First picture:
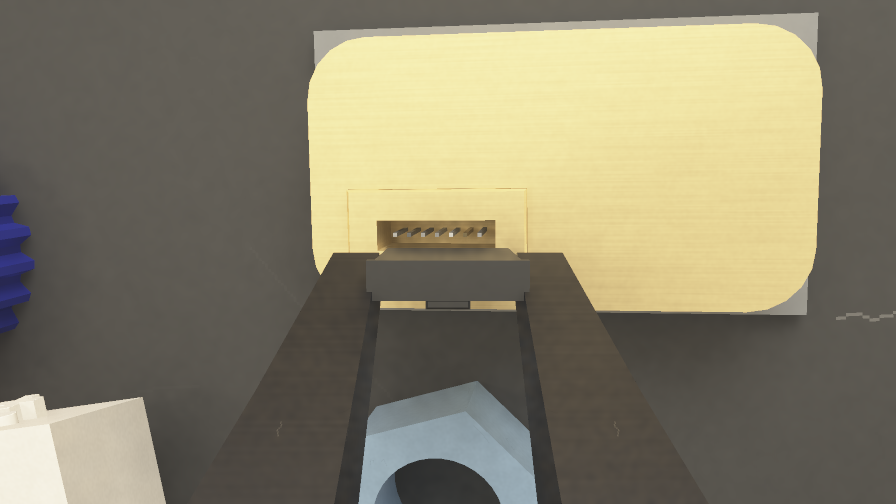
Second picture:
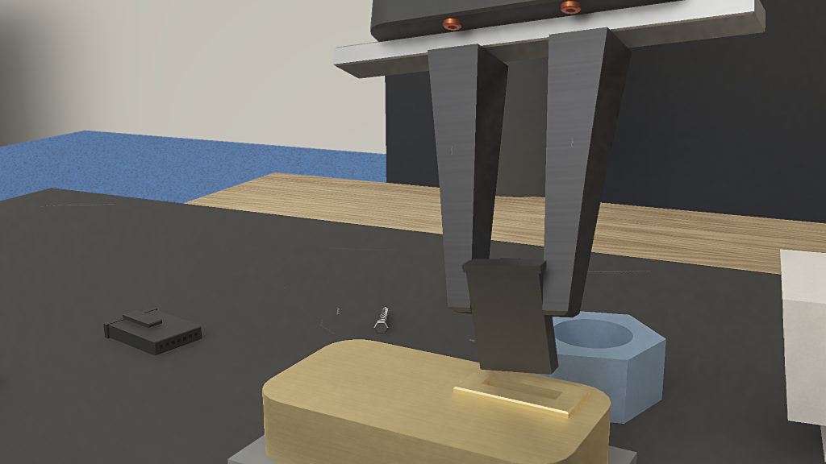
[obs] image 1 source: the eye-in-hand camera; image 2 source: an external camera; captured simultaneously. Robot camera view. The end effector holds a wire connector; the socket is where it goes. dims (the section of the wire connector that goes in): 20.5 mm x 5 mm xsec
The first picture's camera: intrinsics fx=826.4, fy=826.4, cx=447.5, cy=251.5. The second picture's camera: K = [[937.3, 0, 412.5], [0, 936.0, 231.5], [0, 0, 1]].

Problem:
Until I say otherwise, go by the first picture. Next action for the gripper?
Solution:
Tilt the wire connector's rear end 8.1° left and 3.1° down in the image, pivoting on its leading end. Move the wire connector 2.6 mm left and 4.2 mm up in the image. Then slide it straight in.
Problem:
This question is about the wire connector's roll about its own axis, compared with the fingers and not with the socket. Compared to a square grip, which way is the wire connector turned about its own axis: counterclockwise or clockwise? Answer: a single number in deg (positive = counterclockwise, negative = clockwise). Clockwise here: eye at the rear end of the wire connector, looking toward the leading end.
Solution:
0.0
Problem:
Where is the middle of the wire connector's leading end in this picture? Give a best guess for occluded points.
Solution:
[447, 262]
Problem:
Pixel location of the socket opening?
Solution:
[435, 235]
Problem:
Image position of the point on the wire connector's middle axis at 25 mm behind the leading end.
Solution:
[447, 277]
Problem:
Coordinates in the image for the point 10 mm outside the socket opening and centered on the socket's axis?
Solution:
[426, 242]
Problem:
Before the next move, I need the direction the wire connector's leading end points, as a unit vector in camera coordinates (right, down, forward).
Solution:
[0.00, -0.07, 1.00]
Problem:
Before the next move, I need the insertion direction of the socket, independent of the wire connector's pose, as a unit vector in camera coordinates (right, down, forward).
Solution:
[0.14, -0.12, 0.98]
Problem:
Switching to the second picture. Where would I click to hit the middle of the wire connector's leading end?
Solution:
[519, 368]
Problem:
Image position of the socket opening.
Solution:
[521, 387]
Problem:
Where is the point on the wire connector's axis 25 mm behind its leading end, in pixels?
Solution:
[506, 279]
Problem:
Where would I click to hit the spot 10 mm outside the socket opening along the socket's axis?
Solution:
[522, 352]
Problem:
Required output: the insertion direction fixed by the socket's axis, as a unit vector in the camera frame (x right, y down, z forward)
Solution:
[0.01, 0.97, 0.26]
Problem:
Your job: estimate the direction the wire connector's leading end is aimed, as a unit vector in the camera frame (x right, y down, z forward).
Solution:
[0.15, 0.96, 0.24]
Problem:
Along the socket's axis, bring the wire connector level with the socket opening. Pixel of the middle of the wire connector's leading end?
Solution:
[518, 379]
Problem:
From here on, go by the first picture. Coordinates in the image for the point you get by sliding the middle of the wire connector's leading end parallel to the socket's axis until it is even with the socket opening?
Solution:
[450, 260]
